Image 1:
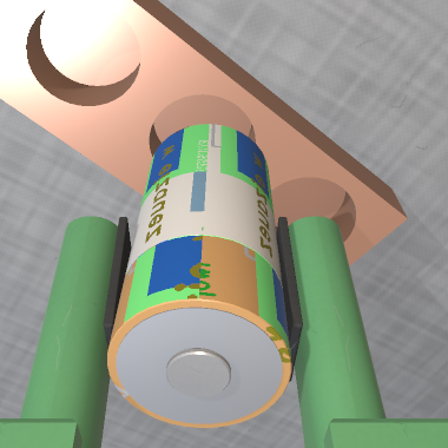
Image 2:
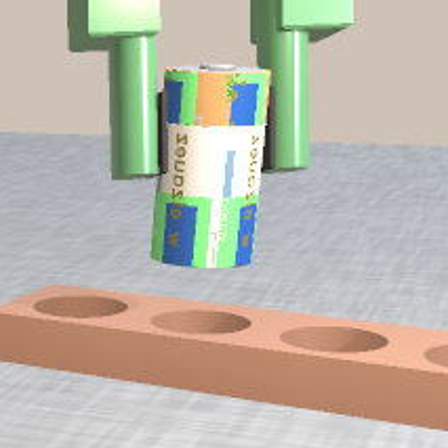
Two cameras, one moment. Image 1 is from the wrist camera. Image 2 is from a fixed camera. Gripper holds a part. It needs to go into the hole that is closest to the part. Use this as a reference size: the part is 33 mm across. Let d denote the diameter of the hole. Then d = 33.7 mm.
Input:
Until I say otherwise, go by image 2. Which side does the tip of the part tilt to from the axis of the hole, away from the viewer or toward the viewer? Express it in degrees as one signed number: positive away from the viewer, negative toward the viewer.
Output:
-1
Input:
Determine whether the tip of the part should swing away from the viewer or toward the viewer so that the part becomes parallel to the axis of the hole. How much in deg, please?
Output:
1° away
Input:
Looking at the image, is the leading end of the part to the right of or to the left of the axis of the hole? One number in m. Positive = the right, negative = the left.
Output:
-0.0012
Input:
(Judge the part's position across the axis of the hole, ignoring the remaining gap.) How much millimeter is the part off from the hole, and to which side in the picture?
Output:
1.2 mm to the left
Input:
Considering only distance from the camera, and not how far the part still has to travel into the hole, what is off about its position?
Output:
It is too close to the camera
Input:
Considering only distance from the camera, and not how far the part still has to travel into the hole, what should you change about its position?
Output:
Move it farther from the camera
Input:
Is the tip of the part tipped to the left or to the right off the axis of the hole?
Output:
left
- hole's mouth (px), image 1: (202, 142)
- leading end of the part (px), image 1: (209, 175)
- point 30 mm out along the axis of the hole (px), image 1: (201, 199)
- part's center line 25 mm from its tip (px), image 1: (205, 235)
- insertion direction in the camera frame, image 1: [0.01, -0.41, 0.91]
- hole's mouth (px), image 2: (200, 321)
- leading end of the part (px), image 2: (200, 259)
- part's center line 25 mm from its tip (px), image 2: (207, 183)
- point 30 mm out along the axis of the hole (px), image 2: (205, 234)
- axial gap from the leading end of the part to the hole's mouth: 0.0220 m
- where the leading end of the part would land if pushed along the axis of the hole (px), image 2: (196, 323)
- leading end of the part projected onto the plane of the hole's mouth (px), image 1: (208, 136)
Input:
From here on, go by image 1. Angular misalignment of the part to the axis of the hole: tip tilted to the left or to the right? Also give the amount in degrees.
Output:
2° right
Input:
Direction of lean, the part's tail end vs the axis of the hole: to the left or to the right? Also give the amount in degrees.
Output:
2° left
